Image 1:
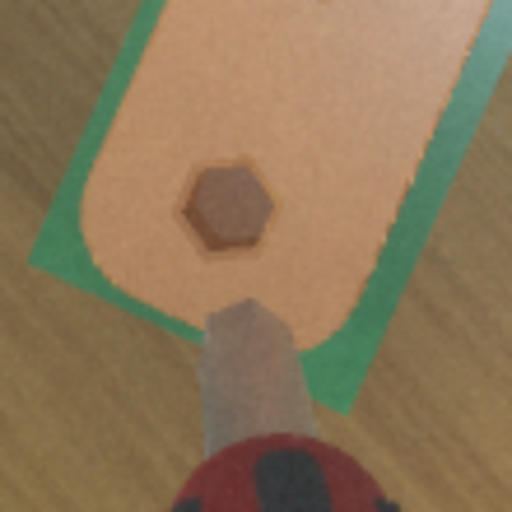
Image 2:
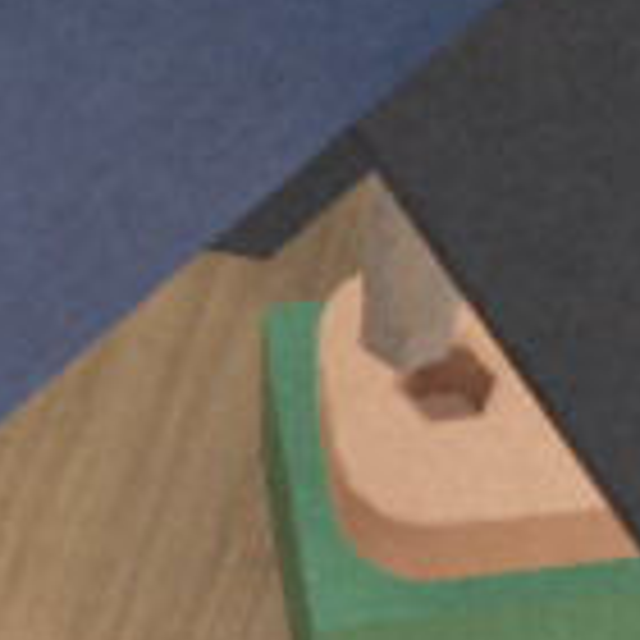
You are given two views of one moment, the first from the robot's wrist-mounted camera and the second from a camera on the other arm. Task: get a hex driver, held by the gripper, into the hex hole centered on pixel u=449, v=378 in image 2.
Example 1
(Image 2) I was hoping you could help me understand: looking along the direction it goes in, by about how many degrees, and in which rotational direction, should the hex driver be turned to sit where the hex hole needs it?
16° clockwise

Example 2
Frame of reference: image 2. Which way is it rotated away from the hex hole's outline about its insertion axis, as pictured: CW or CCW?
CCW

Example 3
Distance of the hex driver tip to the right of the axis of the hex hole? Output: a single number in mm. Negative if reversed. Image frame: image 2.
-4.4

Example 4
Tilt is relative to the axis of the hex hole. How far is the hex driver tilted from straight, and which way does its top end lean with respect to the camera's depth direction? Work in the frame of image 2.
9 degrees, top end toward the camera

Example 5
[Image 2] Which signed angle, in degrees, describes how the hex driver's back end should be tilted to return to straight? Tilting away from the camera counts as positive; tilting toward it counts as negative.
+9°

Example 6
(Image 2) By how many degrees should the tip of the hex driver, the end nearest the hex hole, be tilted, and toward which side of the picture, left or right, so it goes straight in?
2° to the right

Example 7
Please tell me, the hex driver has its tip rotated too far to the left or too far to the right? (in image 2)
Too far to the left.

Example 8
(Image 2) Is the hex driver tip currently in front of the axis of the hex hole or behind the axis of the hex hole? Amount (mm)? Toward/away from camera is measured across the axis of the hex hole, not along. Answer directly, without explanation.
9.2 mm in front
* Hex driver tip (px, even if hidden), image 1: (244, 344)
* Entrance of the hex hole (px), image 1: (227, 209)
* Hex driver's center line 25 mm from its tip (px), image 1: (257, 414)
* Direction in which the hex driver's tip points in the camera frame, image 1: [0.00, -0.03, 1.00]
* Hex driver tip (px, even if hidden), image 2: (404, 329)
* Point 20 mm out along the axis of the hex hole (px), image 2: (465, 262)
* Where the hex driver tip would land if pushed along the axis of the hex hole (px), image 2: (391, 459)
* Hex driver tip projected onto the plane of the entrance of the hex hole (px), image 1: (271, 308)

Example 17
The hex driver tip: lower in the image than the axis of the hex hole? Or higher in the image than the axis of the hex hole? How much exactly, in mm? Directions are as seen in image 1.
9.3 mm lower

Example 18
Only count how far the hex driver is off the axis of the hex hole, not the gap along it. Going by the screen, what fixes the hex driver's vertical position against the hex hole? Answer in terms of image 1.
Bring it higher

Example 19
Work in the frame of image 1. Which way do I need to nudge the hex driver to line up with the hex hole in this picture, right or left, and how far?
Left, 4.2 mm

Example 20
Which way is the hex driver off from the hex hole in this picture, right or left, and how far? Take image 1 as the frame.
Right, 4.2 mm
